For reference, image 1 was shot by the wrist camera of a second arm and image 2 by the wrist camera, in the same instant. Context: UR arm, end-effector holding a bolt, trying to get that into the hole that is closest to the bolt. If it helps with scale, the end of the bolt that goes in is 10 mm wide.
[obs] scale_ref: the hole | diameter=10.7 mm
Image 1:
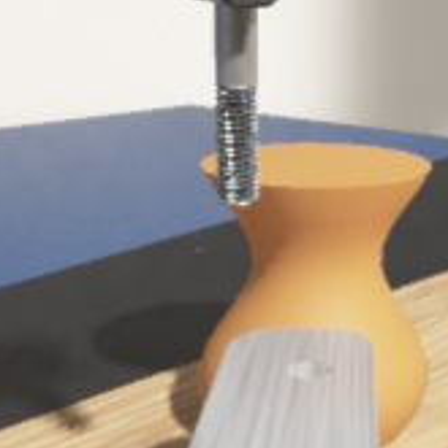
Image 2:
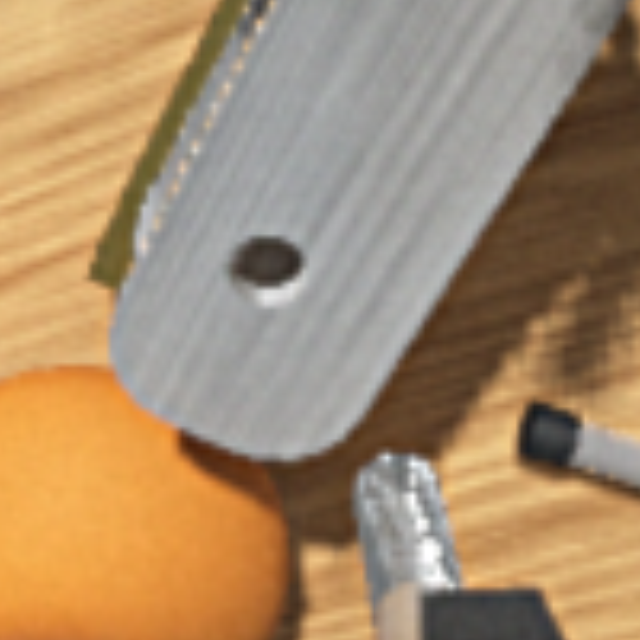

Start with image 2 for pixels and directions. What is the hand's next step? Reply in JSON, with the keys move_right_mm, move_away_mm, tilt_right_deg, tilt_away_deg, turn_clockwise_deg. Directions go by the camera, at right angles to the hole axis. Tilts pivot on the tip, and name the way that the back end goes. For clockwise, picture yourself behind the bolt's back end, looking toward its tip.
{"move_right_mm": -15.8, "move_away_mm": -7.5, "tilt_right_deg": -3, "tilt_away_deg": 6, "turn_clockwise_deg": 0}
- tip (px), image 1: [237, 198]
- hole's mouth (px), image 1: [310, 369]
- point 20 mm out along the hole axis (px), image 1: [311, 292]
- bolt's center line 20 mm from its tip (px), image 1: [236, 117]
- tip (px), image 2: [396, 490]
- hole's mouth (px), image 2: [267, 271]
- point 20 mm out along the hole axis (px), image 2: [262, 337]
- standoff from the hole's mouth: 43.5 mm
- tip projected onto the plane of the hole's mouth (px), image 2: [383, 319]
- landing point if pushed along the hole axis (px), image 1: [237, 371]
